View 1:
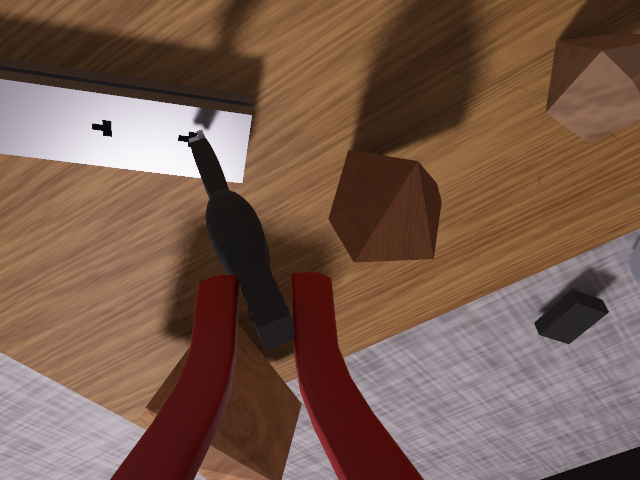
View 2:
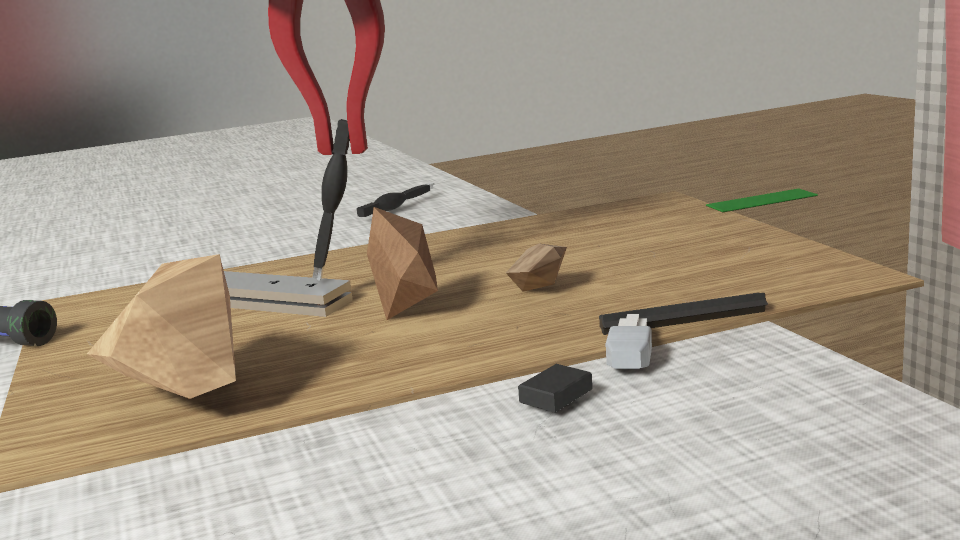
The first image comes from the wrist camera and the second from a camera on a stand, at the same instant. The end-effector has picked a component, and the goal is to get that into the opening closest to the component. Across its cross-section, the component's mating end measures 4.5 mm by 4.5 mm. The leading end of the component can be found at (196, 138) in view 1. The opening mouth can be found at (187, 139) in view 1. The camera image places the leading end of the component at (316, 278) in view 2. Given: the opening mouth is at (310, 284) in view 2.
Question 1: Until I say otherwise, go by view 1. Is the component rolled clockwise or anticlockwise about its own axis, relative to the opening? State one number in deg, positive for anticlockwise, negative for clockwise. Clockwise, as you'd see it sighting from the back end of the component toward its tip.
21.0
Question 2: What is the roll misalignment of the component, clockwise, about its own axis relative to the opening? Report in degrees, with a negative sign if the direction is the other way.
-21.0
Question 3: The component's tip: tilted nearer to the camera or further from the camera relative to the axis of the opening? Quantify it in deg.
12.1° further
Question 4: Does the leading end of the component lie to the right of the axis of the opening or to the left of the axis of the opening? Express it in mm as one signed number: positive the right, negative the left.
2
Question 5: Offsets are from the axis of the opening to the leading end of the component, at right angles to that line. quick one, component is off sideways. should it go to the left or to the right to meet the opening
to the left
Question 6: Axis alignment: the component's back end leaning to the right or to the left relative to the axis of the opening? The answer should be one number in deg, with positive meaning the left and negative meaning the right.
-13.1
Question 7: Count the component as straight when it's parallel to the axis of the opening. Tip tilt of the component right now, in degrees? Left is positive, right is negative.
+13.1°
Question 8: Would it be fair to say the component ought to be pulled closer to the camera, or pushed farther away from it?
pushed
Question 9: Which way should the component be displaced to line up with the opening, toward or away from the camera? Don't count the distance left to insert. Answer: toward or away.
away
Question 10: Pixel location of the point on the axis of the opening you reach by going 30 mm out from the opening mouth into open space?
(175, 205)
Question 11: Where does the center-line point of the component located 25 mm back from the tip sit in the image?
(213, 179)
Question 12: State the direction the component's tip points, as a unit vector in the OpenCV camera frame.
[-0.33, -0.55, 0.77]
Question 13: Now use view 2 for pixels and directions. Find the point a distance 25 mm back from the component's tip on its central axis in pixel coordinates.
(325, 232)
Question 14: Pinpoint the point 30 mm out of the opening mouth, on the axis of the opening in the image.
(302, 229)
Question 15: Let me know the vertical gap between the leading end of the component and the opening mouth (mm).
3
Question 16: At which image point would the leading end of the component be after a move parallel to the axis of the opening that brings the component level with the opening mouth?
(317, 283)
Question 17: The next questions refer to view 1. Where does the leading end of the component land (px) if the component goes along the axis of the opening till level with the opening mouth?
(197, 133)
